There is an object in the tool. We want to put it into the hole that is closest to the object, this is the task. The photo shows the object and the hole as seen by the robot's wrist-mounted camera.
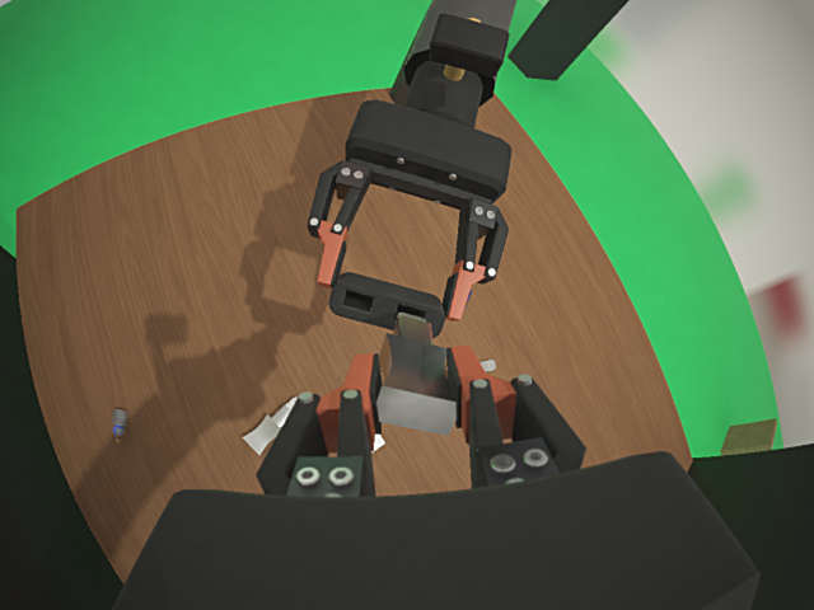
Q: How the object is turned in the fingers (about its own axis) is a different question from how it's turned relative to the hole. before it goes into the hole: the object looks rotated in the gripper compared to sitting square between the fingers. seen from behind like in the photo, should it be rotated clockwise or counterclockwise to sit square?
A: counterclockwise
